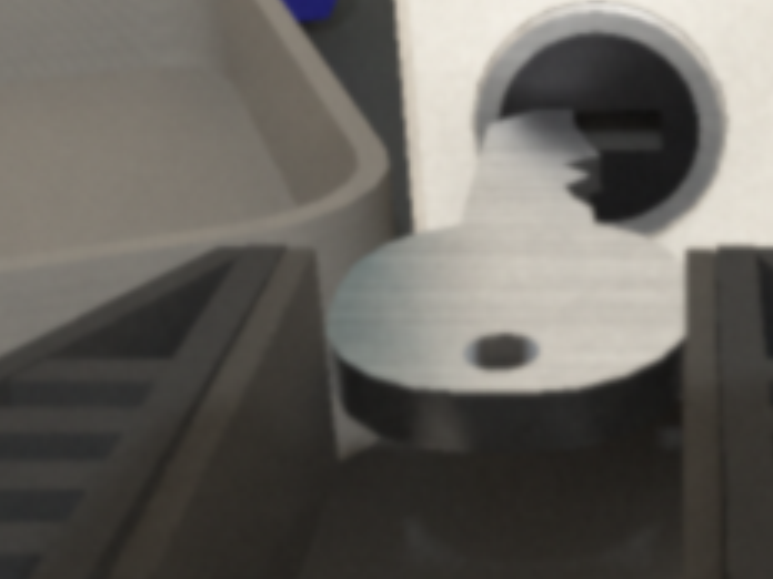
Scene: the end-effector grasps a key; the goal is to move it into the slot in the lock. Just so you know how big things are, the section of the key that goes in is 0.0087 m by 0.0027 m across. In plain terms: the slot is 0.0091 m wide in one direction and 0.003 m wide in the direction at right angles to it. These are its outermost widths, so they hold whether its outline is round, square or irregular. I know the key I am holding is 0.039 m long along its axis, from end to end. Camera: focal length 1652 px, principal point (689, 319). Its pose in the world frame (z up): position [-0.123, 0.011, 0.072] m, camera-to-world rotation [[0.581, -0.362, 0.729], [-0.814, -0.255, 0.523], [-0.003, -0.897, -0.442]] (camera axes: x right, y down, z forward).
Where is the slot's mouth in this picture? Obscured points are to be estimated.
(599, 130)
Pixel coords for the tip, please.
(555, 127)
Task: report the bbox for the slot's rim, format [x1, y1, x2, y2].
[535, 110, 662, 150]
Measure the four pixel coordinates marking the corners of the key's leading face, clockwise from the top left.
(535, 109), (572, 109), (573, 144), (537, 144)
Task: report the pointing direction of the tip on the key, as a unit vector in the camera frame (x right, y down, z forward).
[0.01, -0.48, 0.88]
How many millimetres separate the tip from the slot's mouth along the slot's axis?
1.6 mm
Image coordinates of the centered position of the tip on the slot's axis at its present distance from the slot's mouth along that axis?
(598, 137)
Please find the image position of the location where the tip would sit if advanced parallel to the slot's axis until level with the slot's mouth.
(556, 119)
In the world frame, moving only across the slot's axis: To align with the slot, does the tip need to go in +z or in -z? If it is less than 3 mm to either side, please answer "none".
none
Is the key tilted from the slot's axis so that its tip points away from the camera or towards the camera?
towards
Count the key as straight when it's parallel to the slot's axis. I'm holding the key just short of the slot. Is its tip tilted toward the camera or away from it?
Toward the camera.
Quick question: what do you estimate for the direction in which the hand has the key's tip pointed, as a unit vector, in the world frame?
[0.82, 0.58, 0.04]
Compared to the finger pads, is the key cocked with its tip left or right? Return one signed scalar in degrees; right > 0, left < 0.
+0.3
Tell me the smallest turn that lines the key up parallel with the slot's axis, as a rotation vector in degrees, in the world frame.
[-1, 2, 0]
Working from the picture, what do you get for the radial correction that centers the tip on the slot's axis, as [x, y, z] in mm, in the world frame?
[1.8, -2.5, -0.8]
